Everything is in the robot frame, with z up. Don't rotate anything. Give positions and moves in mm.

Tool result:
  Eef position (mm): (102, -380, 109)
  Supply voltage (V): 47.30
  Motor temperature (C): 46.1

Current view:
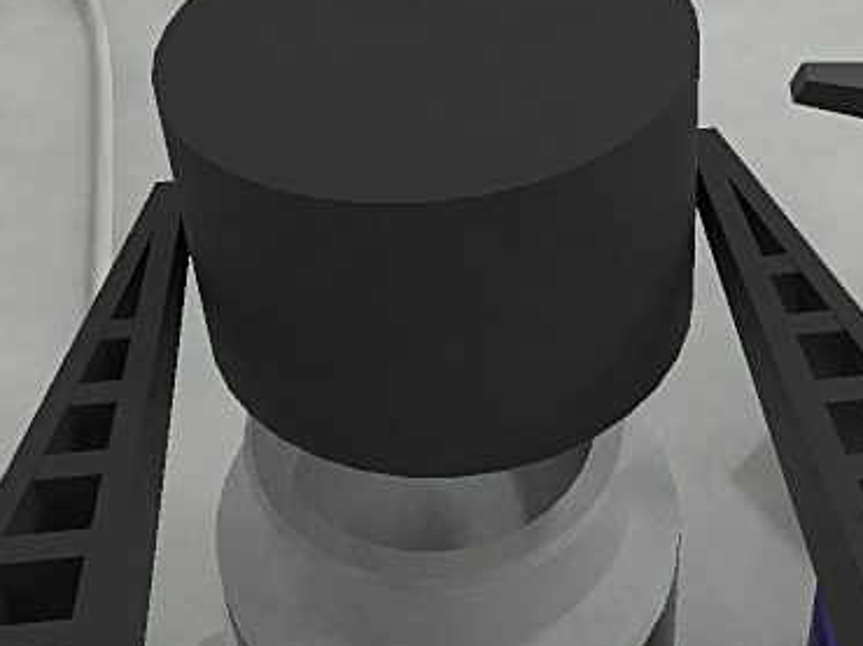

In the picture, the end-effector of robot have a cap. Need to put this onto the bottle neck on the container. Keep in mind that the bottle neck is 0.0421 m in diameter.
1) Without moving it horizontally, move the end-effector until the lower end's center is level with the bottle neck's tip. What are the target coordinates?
(102, -380, 90)

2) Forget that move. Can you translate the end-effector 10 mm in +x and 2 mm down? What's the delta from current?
(10, 0, -2)

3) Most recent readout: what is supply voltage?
47.30 V
